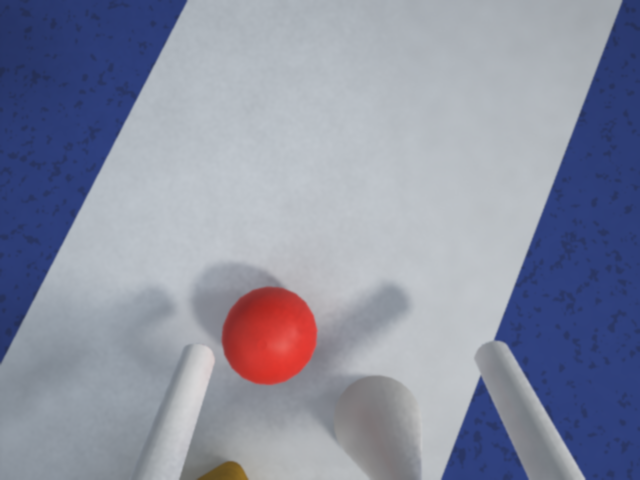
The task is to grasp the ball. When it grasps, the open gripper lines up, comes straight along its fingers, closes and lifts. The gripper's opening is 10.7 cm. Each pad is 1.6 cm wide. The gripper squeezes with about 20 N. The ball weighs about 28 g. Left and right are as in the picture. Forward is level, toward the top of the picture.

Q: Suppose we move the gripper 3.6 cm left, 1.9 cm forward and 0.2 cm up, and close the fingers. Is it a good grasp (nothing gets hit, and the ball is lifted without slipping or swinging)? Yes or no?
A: No

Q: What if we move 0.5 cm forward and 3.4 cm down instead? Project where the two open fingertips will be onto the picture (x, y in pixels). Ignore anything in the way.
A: (236, 326) and (442, 324)

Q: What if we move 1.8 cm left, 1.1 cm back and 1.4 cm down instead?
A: (183, 369) and (420, 367)

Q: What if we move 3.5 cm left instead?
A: (129, 352) and (389, 350)

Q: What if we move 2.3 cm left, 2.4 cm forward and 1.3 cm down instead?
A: (175, 290) and (408, 289)

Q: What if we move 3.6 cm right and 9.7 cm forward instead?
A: (302, 126) and (546, 124)

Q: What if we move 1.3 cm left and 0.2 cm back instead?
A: (183, 357) and (443, 355)
